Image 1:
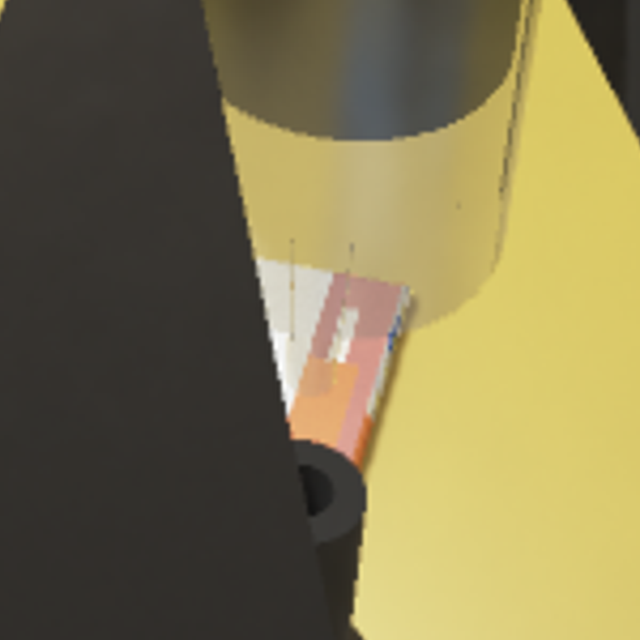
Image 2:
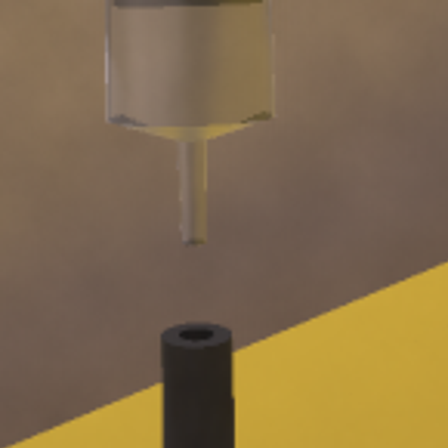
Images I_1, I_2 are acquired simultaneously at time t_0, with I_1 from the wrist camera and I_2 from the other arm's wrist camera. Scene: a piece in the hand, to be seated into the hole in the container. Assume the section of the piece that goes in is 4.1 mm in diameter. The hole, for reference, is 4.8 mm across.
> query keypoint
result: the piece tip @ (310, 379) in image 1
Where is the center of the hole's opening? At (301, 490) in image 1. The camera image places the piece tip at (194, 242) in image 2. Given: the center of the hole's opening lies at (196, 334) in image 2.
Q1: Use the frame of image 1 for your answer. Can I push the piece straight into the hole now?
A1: Yes. It's lined up and straight, so guide it straight in.
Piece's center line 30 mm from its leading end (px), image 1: (341, 49)
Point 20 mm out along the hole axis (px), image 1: (320, 294)
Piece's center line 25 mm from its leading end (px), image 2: (189, 54)
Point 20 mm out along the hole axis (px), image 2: (193, 178)
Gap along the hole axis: 11.7 mm
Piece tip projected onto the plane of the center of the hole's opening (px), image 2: (195, 334)
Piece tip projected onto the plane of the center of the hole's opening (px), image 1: (299, 489)
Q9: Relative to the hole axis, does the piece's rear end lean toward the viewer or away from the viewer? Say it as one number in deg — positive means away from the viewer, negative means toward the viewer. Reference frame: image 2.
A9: 0
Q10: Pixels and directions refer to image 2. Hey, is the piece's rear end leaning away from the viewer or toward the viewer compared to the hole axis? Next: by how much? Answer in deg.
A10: 0°
